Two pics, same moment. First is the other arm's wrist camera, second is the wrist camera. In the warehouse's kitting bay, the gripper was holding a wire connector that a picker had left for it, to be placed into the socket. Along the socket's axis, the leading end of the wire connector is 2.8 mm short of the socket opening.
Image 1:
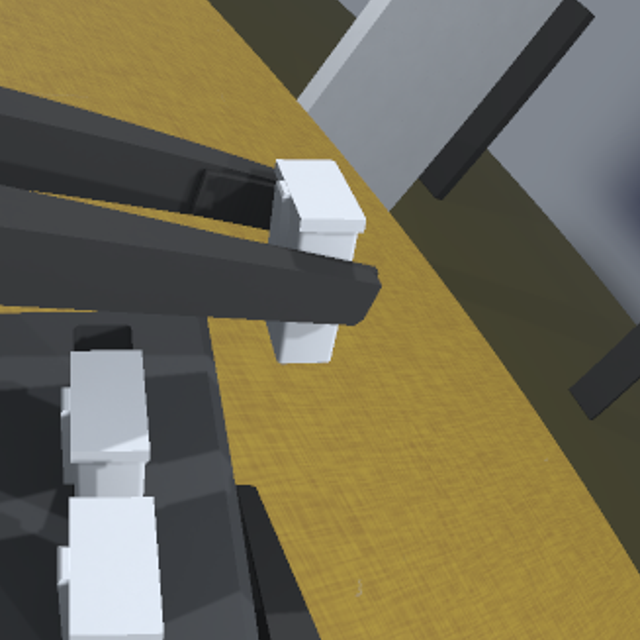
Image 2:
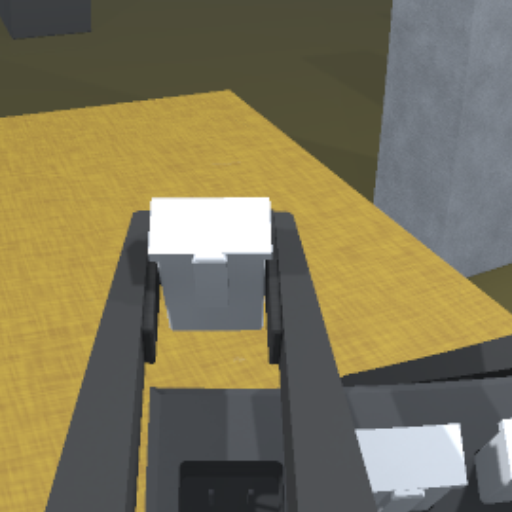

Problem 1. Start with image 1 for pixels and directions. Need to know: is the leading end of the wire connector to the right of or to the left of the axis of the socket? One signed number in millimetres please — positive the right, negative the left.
+29
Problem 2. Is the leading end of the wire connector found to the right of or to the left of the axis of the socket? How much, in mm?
right, 29 mm
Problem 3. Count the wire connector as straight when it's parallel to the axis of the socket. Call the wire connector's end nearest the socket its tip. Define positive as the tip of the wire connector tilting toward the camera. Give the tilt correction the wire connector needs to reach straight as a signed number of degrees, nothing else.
-2.3
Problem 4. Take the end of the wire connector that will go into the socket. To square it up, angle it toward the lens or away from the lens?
Away from the lens
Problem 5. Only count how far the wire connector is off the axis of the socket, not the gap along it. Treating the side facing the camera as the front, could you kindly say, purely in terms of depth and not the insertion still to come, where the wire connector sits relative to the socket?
Behind it
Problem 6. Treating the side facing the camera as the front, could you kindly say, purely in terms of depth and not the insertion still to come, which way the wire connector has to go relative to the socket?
Toward the front
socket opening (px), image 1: [103, 358]
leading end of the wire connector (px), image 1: [294, 332]
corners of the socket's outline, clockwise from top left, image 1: [73, 325], [131, 324], [136, 395], [73, 396]
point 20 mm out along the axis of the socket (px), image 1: [103, 253]
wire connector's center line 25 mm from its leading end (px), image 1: [318, 193]
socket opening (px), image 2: [231, 489]
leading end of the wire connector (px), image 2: [216, 308]
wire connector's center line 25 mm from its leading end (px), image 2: [210, 228]
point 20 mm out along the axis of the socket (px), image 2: [235, 455]
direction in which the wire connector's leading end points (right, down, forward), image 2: [0.02, 0.68, 0.73]
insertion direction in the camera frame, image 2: [-0.02, 0.68, 0.73]
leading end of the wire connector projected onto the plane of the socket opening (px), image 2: [216, 315]
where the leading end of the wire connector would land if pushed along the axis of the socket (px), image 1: [291, 345]
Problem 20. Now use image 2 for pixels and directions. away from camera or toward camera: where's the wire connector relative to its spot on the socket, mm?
away from camera, 30 mm
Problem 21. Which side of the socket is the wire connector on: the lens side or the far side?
the far side
